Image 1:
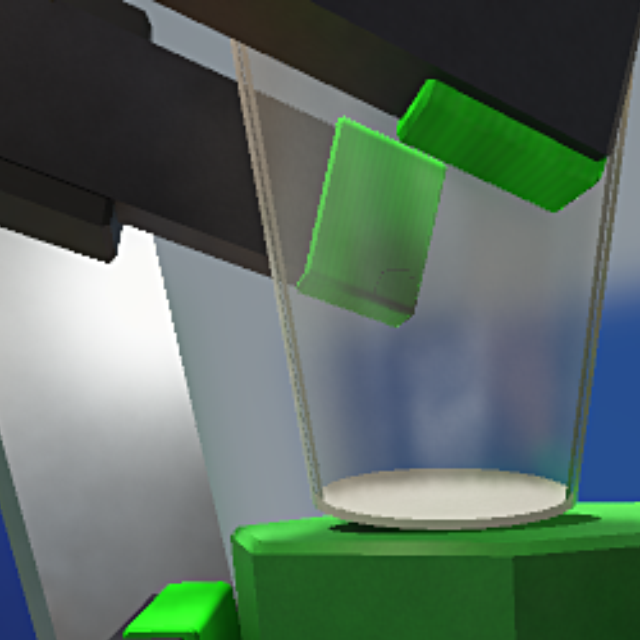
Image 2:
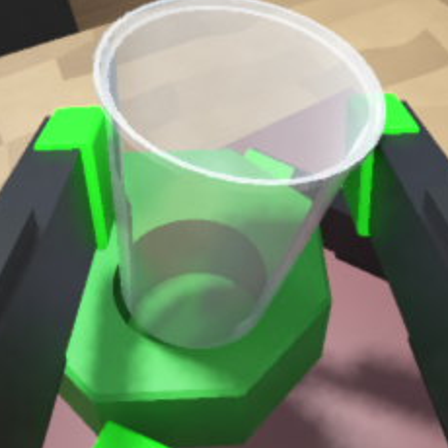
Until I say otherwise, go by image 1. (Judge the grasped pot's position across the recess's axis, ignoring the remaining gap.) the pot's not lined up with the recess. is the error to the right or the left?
to the left
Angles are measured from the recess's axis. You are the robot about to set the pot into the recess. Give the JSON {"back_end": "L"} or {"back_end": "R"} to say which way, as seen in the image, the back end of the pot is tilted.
{"back_end": "R"}
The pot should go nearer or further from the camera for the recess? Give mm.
Further, 3.0 mm.
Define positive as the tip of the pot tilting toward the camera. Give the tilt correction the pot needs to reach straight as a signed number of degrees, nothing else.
10
